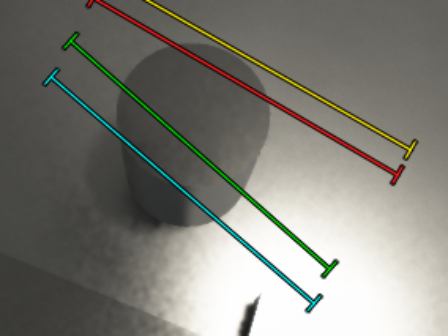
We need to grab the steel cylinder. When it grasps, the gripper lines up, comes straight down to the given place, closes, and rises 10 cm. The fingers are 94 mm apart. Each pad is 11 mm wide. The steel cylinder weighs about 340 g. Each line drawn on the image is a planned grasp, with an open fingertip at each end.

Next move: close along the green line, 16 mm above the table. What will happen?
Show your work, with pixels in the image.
Open fingertips: (70, 41) and (329, 268)
Way in: clear.
The fingers overlap it by 25 mm from their tips.
Width at the pads: 36 mm
Once gripped, the pads press on it head-on.
Weight: about 340 g
Center of mass: (189, 140), 0 mm horizontally from the middle of where it's gripped
The pads can hold that.
Answer: It's held firmly, and lifts cleanly.
